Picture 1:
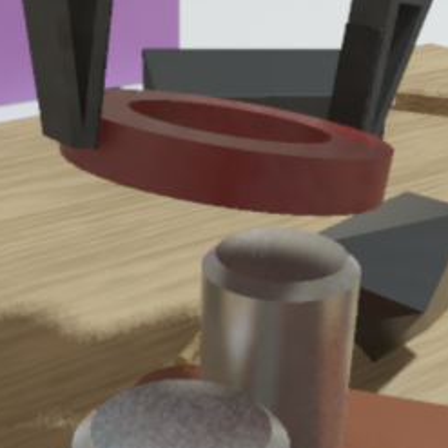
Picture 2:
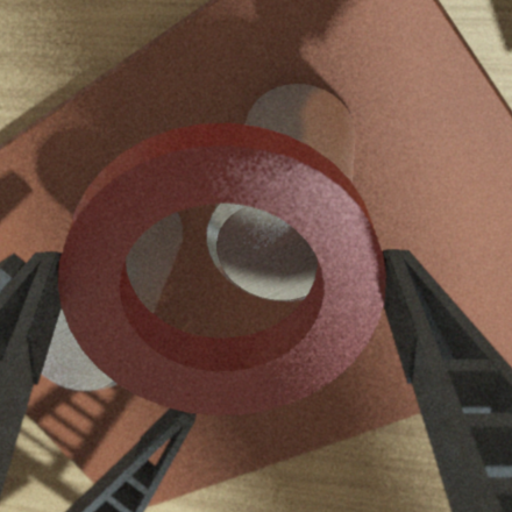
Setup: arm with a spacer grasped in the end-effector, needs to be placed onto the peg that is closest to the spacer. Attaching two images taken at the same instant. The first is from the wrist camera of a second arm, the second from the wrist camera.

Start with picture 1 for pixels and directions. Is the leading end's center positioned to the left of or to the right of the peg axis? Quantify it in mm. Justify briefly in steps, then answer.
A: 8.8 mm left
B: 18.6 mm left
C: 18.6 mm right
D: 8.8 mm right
Leading end at (222, 172), peg at (281, 253)
Gap along the axis ≈ 11.5 mm
Pushed straight on, it lands at (220, 249)
Its miss has a component of 61.0 px to the left
Scale that way ≈ 6.9 px/mm
Offset = 61.0 / 6.9 = 8.8 mm
Final answer: A
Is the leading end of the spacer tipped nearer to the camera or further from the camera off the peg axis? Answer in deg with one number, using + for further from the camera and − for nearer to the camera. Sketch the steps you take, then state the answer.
If it were straight, the spacer would be seen about 71° from end-on
It's seen about 80° from end-on
Its tail end leans 80 - 71 = 9° further from the camera, so its leading end points nearer to the camera
Final answer: -9
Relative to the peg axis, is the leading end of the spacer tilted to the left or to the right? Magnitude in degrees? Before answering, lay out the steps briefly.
Leading end at (222, 172)
10 mm back along its center line: (234, 98)
If it were straight, that would be at (224, 100)
The difference has a component of 8.9 px to the right
At about 7.44 px/mm, that's 8.9 / 7.44 = 1.2 mm
Its tail end leans asin(1.2 / 10) = 7° that way, so its leading end points to the left
Final answer: 7° left
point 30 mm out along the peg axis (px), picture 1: (295, 37)
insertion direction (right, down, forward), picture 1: [-0.03, 0.84, 0.54]
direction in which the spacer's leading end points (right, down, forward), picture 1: [-0.16, 0.91, 0.39]
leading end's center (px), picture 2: (221, 261)
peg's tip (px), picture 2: (274, 252)
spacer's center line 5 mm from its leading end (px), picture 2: (221, 282)
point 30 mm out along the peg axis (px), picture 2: (243, 396)
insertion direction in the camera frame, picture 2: [0.20, -0.42, 0.88]
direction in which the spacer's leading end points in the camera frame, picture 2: [0.01, -0.39, 0.92]
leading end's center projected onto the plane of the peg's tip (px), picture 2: (235, 217)
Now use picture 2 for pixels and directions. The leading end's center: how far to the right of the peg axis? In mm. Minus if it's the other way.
-7.5
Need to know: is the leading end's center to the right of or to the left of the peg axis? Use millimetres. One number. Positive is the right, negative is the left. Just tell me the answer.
-7.5
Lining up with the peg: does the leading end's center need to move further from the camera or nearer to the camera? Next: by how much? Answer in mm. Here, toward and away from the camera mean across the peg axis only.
4.7 mm further
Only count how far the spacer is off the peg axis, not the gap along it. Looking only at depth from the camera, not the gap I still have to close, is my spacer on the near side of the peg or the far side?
It's on the near side.
